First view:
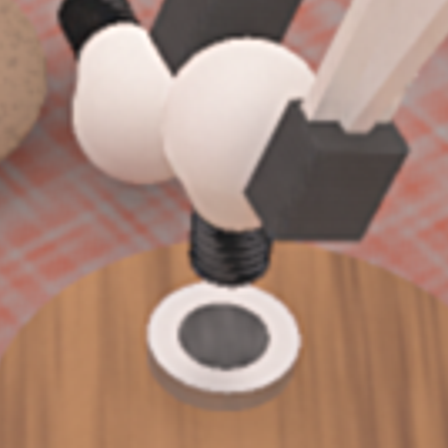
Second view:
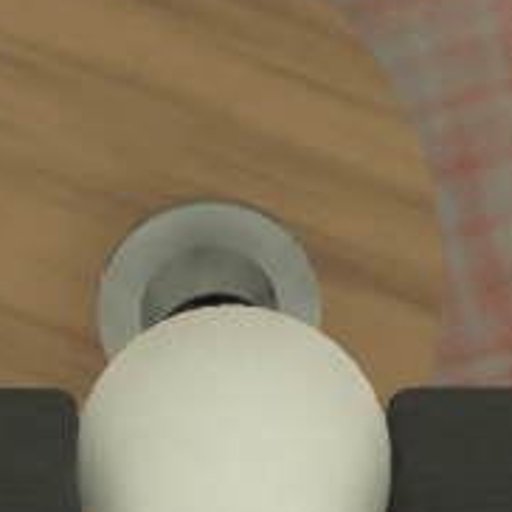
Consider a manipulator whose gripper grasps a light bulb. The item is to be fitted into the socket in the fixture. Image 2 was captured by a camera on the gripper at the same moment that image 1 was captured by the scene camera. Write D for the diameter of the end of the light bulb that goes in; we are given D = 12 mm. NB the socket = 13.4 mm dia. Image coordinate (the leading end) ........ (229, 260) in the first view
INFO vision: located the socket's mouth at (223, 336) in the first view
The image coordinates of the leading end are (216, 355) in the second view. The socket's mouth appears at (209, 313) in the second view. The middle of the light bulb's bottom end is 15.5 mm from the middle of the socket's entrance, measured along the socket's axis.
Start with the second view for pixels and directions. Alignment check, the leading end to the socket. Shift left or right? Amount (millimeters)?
0.2 mm left
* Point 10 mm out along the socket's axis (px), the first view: (229, 287)
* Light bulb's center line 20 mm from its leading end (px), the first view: (241, 156)
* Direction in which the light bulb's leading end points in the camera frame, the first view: [-0.01, 0.60, 0.80]
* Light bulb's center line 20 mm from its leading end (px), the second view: (228, 434)
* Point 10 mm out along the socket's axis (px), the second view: (213, 343)
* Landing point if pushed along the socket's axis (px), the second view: (210, 307)
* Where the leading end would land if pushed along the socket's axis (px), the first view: (220, 336)
